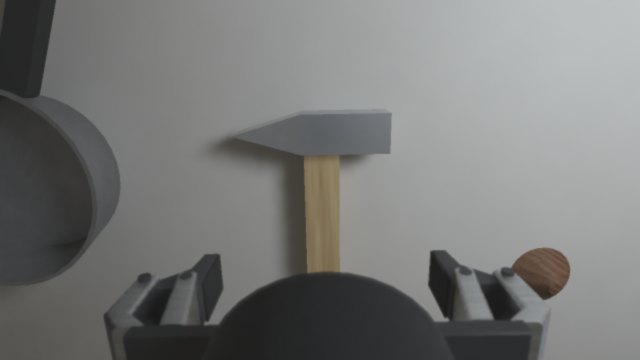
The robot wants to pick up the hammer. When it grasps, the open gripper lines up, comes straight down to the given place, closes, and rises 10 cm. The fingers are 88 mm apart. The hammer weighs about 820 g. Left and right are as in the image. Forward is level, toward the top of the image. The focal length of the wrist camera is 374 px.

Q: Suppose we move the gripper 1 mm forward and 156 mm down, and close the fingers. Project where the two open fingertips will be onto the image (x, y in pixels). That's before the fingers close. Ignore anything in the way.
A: [269, 174] and [376, 172]

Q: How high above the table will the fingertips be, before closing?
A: 19 mm

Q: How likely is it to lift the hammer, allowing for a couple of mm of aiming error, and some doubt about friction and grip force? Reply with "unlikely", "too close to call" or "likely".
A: too close to call
